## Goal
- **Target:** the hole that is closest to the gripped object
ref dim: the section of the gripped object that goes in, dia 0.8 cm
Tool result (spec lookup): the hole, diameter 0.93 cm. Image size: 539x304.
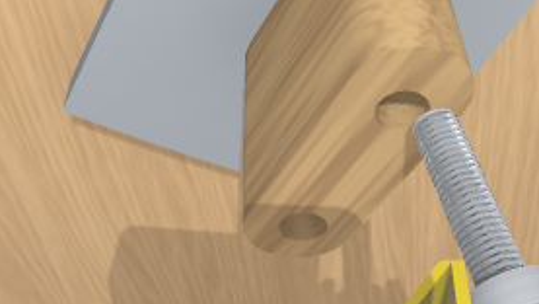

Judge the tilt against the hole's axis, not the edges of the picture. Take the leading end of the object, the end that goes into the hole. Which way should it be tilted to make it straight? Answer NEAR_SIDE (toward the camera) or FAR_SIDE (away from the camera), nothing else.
FAR_SIDE

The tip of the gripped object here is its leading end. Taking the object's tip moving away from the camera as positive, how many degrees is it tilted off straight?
-2°

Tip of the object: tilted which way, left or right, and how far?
8° to the left

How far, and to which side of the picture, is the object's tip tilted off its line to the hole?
8° to the left

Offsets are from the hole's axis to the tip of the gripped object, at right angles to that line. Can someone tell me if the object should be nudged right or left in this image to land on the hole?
It should be nudged left.

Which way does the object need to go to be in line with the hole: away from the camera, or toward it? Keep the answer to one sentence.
It needs to go toward the camera.

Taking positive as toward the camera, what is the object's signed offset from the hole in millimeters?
-1.7 mm

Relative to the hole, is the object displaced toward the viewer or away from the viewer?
Away from the viewer
